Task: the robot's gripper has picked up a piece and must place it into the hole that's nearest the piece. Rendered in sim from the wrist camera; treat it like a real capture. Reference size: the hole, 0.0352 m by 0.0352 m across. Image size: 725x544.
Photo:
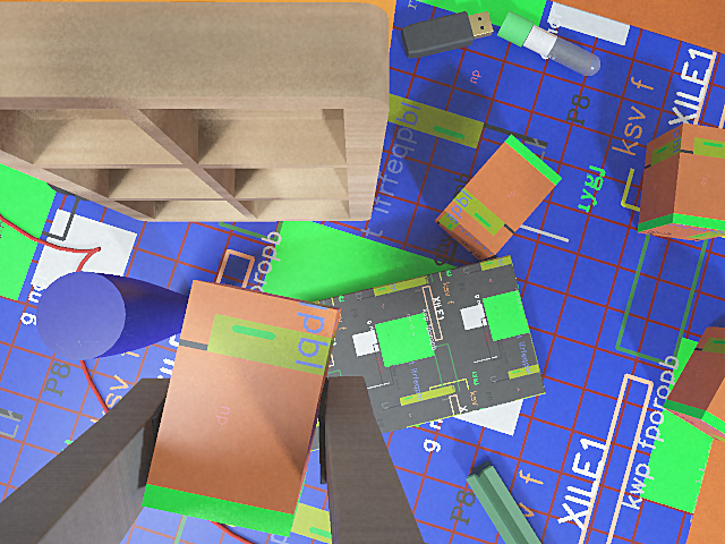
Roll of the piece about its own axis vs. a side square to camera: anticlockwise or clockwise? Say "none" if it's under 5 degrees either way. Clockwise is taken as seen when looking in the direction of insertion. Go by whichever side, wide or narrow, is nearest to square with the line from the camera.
anticlockwise
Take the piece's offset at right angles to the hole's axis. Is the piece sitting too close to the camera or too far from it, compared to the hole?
Too close
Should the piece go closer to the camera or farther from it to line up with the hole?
Farther
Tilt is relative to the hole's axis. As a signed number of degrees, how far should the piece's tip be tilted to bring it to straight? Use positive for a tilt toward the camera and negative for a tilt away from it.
-2°
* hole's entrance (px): [284, 184]
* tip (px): [276, 295]
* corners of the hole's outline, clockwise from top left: [202, 168], [346, 167], [348, 197], [234, 198]
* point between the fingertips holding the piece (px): [254, 408]
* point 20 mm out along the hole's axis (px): [283, 256]
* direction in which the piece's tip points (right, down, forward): [0.21, -0.98, 0.06]
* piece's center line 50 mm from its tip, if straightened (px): [275, 497]
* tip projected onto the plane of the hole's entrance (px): [276, 176]
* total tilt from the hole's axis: 12 degrees
